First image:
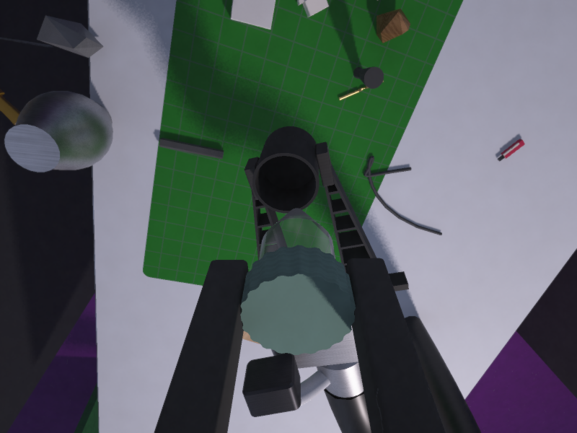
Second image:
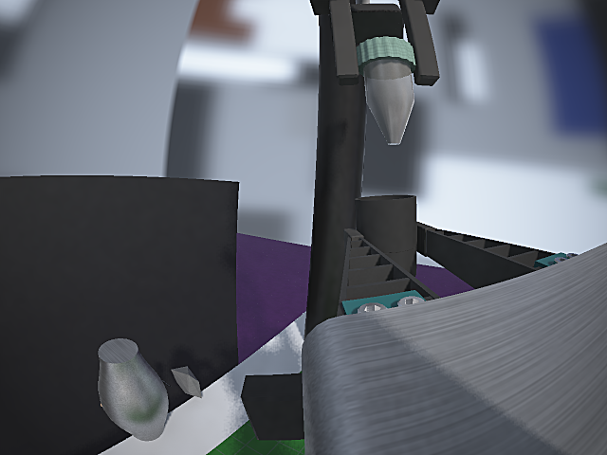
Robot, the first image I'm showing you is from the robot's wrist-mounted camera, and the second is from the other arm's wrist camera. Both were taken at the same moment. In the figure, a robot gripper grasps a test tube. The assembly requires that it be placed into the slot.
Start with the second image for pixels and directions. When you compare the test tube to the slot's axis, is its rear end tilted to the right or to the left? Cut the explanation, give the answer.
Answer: Right
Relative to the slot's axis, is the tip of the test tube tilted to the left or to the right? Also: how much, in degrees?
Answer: 3° left
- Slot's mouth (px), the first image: (285,184)
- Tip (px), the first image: (296,214)
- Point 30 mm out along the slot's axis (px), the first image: (280,216)
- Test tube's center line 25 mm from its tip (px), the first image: (297,251)
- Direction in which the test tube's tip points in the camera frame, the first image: [-0.01, -0.53, 0.85]
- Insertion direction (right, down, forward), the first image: [0.04, -0.53, 0.85]
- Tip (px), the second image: (393,144)
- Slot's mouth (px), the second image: (385,197)
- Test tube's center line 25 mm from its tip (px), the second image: (390,99)
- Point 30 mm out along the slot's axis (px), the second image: (380,140)
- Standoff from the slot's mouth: 28 mm
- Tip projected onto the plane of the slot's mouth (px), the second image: (397,196)
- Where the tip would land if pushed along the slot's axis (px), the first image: (299,185)
